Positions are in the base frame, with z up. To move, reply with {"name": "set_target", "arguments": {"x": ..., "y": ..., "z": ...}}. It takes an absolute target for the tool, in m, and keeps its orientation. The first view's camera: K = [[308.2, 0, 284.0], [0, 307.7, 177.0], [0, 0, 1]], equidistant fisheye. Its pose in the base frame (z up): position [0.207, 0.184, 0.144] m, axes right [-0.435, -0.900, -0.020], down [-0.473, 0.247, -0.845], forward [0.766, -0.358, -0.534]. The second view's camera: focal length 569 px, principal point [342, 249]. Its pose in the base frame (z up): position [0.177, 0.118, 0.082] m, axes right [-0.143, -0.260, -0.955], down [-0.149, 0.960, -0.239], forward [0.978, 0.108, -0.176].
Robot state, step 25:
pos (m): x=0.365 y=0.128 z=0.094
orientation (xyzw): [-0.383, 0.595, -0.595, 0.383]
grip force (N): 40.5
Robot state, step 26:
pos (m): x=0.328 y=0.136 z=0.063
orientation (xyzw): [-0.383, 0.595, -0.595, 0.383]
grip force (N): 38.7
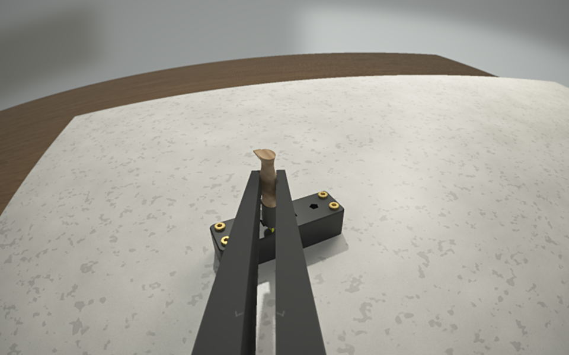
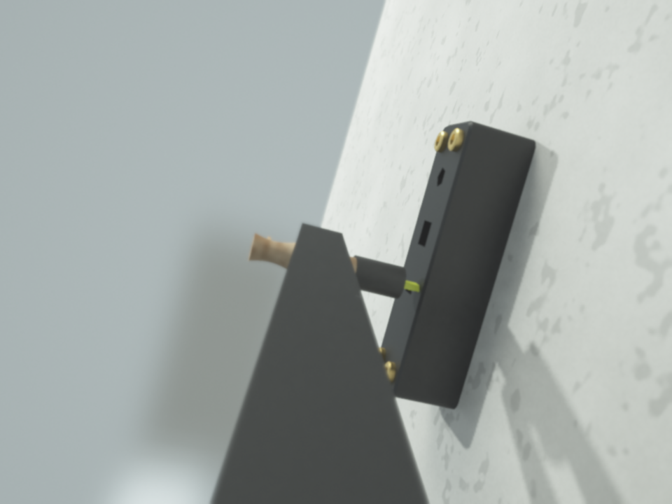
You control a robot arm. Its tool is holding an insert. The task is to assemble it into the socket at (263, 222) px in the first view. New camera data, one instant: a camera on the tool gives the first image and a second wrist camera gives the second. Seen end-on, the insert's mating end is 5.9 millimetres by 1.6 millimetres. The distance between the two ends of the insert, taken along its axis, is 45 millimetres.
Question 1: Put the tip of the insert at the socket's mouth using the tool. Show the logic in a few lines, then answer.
Now at x=0.328 y=0.136 z=0.063
Move by x=0.007 y=0.002 z=0.000
x: 0.328 + 0.007 = 0.335
y: 0.136 + 0.002 = 0.138
z: 0.063 + 0.000 = 0.063
Answer: {"name": "set_target", "arguments": {"x": 0.335, "y": 0.138, "z": 0.063}}
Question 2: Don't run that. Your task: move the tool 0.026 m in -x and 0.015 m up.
{"name": "set_target", "arguments": {"x": 0.302, "y": 0.136, "z": 0.078}}
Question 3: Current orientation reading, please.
[-0.383, 0.595, -0.595, 0.383]
